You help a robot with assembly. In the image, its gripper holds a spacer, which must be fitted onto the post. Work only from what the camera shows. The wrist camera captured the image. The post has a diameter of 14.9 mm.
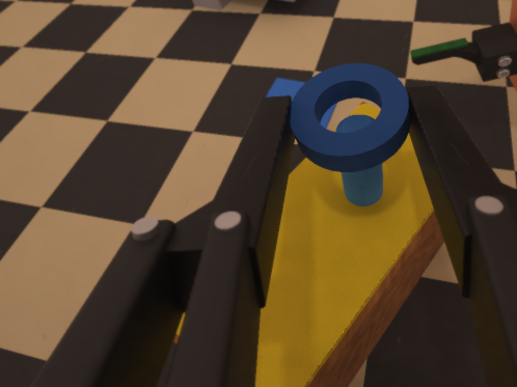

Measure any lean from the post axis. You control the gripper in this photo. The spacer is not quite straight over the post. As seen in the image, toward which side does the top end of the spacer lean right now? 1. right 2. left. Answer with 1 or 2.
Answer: 2
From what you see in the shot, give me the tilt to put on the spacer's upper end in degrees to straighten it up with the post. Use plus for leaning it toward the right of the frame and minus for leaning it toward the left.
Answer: 5°
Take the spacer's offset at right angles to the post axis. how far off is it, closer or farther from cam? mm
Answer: closer, 1.2 mm
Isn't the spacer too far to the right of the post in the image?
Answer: No
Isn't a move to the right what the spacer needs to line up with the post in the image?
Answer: Yes
